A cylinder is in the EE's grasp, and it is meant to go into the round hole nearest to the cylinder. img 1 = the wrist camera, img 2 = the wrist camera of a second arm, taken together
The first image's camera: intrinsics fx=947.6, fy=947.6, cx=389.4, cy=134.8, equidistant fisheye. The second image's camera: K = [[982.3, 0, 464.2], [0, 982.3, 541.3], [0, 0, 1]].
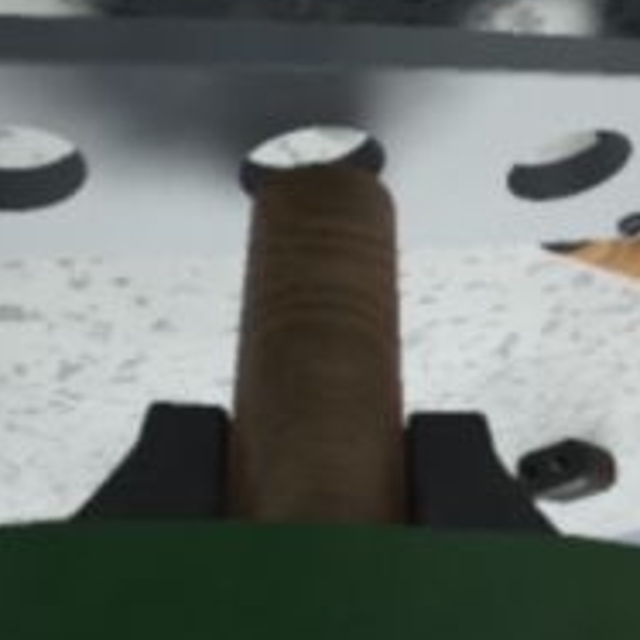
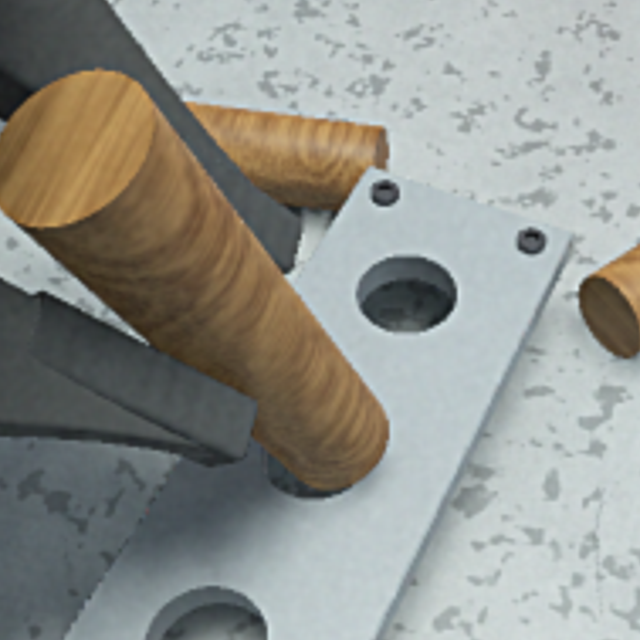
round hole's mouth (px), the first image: [312, 170]
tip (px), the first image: [323, 213]
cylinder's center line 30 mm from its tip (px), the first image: [316, 463]
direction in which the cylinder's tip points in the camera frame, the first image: [-0.02, -0.67, 0.74]
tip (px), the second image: [336, 437]
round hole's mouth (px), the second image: [316, 451]
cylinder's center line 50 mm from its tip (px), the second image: [136, 220]
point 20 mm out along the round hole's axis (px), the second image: [298, 365]
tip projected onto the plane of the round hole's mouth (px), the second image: [338, 451]
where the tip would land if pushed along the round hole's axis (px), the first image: [318, 185]

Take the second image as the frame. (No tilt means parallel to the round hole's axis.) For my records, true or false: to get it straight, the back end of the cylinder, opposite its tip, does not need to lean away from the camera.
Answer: False

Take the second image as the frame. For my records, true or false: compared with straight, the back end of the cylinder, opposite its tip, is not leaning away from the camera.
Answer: True

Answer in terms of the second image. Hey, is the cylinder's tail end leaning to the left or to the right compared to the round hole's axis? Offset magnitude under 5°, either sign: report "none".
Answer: left

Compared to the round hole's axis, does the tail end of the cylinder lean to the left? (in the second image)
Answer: yes

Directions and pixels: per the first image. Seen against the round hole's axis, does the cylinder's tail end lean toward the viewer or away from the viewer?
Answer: toward

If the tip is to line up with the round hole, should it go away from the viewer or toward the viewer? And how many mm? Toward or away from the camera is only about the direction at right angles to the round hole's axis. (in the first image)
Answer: toward, 3.2 mm

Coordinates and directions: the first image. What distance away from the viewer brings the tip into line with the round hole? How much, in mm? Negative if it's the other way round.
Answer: -3.2
